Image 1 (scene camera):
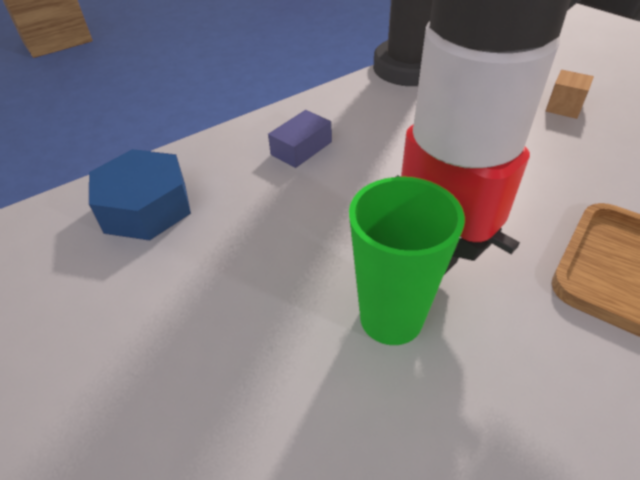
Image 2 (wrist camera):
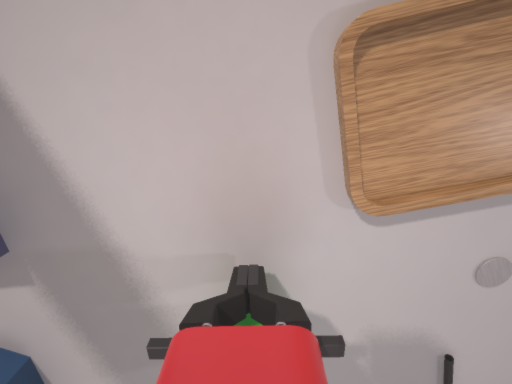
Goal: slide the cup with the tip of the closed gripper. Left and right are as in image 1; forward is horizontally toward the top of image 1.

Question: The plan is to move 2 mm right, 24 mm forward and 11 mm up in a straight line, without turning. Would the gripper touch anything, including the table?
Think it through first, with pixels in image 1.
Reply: Path of the gripper's tip: (438, 262) to (437, 228)
Height above the table: 15 mm to 26 mm
Nothing is in the way.
Answer: No
